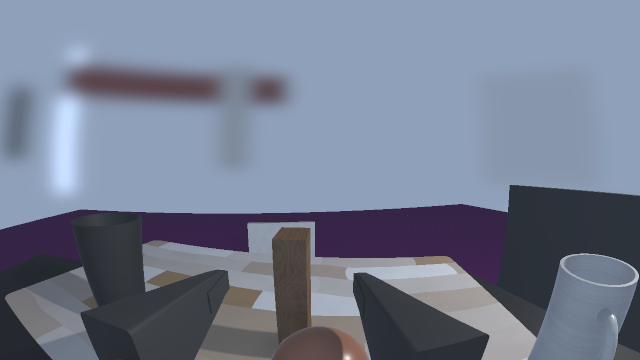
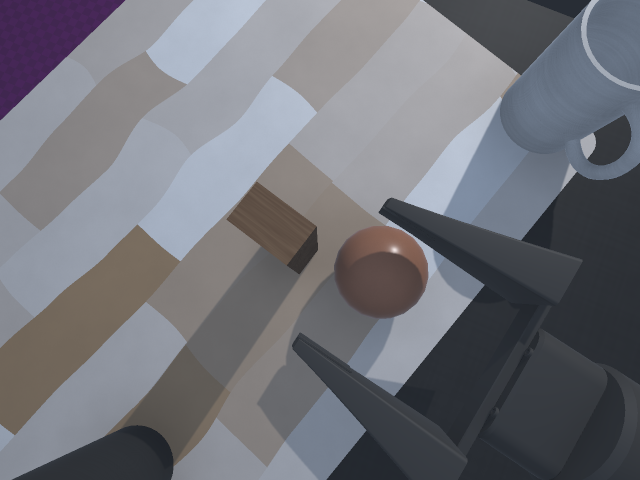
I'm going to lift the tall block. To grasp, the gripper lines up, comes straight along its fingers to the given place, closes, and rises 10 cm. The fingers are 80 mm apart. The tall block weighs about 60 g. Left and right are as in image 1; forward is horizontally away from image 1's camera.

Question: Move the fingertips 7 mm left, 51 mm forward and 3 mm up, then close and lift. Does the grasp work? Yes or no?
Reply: Yes

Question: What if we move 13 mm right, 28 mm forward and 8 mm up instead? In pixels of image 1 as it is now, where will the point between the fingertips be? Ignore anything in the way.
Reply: (311, 256)

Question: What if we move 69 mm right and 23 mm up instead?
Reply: (400, 246)

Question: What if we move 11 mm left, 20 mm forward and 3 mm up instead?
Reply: (277, 266)

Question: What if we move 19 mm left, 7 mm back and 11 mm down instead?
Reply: (259, 301)
